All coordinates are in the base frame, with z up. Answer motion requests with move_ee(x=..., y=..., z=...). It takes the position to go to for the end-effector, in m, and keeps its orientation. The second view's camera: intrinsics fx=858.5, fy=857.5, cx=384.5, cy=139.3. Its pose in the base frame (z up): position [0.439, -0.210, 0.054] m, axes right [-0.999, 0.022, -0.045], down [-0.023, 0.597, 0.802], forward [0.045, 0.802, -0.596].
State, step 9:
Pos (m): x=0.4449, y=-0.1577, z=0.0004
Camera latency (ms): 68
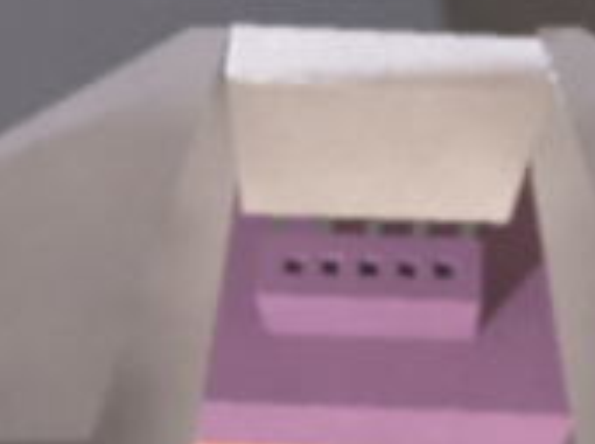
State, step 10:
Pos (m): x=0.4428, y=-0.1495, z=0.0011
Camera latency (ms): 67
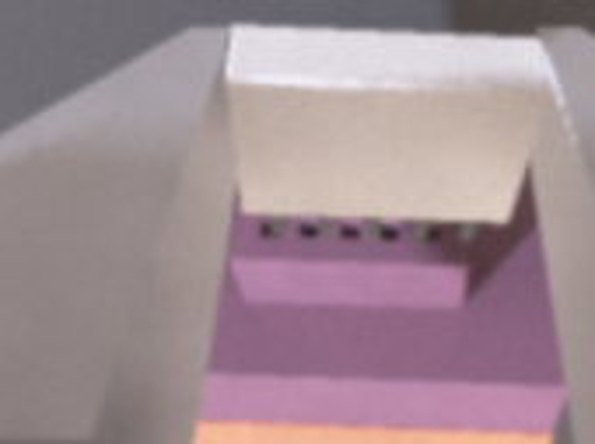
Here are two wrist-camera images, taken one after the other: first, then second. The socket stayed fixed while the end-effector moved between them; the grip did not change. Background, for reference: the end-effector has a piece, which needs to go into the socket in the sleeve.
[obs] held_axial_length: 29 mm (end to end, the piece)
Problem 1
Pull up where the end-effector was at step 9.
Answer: x=0.4449, y=-0.1577, z=0.0004
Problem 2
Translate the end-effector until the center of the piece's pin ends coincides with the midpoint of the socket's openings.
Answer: move_ee(x=0.4463, y=-0.1367, z=-0.0066)
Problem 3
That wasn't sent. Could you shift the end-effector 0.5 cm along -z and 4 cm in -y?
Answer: move_ee(x=0.4428, y=-0.1895, z=-0.0039)
